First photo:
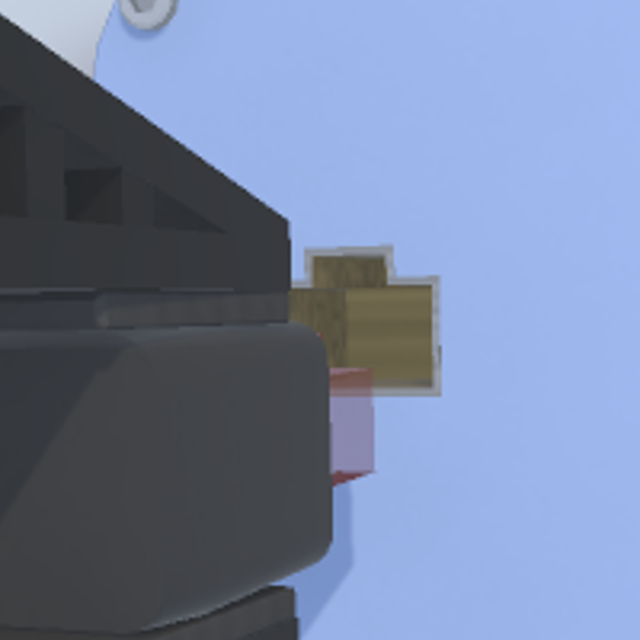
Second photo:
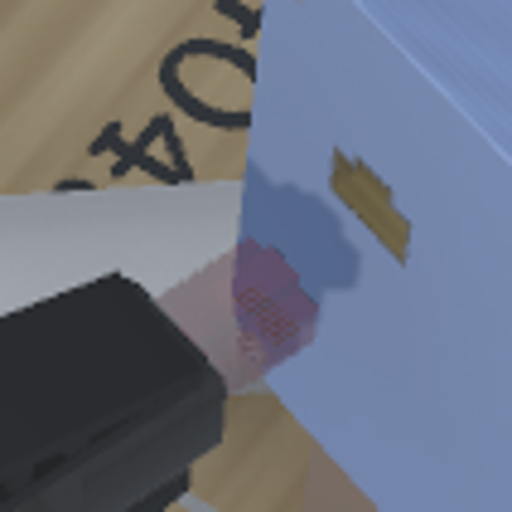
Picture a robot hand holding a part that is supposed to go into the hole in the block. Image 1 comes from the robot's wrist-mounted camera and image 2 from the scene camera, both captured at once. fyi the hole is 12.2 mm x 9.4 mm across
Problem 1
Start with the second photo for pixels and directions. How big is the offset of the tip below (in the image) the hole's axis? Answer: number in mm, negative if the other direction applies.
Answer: 2.4
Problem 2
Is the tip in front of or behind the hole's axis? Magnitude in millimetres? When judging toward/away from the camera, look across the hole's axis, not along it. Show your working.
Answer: The second photo: tip at (284, 287), hole at (369, 206)
The first photo: tip at (290, 419), hole at (350, 337)
Let g be the gap along the axis, d the offset away from the second photo's camera, and s the offset downward in the second photo
s ≈ 2.4 mm
In the second photo it looks 12.5 mm out along the axis: 0.91 g + 0.41 d = 12.5
In the first photo it looks 5.0 mm across the axis (down is positive): 0.88 d + 0.47 s = 5.0
Solving: g = 11.8 mm, d = 4.4 mm
So: Behind, 4.4 mm
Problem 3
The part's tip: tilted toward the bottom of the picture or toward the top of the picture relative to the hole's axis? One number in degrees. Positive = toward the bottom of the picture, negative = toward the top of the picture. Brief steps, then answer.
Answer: Tip at (284, 287)
10 mm back along its center line: (213, 334)
If it were straight, that would be at (213, 333)
The difference has a component of 1.0 px toward the bottom of the picture
At about 9.28 px/mm, that's 1.0 / 9.28 = 0.1 mm
Its back end leans asin(0.1 / 10) = 1° that way, so its tip points toward the top of the picture
So: -1
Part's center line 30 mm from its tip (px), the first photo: (48, 476)
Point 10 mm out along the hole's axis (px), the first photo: (295, 341)
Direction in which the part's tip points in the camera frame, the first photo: [0.40, -0.12, 0.91]
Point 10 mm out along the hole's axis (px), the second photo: (298, 251)
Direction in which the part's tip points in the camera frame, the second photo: [0.79, -0.51, 0.33]
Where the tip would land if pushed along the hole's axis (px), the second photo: (368, 233)
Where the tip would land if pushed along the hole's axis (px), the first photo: (356, 407)
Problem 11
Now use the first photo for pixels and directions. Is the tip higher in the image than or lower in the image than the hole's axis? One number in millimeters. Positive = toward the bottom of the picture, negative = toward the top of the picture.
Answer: 5.0
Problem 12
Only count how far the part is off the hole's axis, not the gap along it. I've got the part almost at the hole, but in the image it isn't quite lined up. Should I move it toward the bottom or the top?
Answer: top
